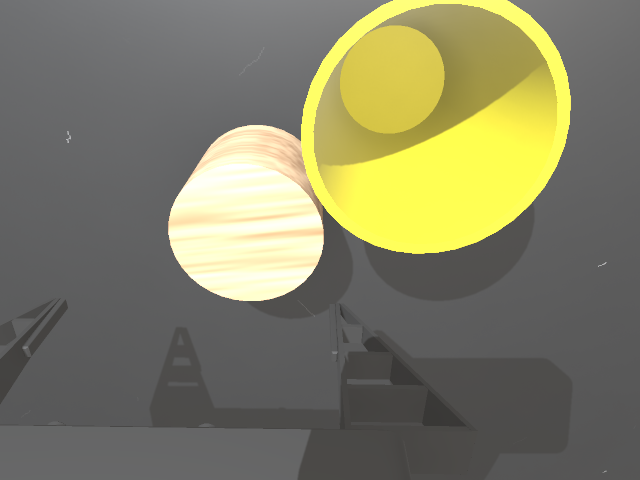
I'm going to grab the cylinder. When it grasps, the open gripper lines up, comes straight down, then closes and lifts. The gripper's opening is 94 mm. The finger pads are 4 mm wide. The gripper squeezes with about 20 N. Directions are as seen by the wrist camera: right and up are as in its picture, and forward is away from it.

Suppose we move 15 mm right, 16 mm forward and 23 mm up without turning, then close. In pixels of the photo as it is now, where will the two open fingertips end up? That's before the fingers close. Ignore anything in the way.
[127, 240] and [367, 245]

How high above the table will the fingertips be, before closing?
59 mm

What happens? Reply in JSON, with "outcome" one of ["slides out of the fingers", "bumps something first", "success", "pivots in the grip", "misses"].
{"outcome": "misses"}

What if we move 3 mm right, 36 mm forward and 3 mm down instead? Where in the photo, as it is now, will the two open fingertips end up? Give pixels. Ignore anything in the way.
[117, 298] and [334, 302]
